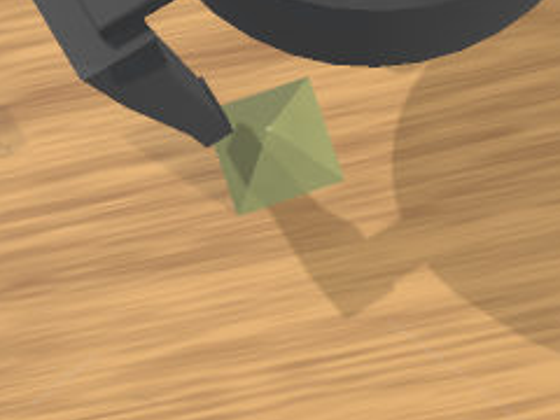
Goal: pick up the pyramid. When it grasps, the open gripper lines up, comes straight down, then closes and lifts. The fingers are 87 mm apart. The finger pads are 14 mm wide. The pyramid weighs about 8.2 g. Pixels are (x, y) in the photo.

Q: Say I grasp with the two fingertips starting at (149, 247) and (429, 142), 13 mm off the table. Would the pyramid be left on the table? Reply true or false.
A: true
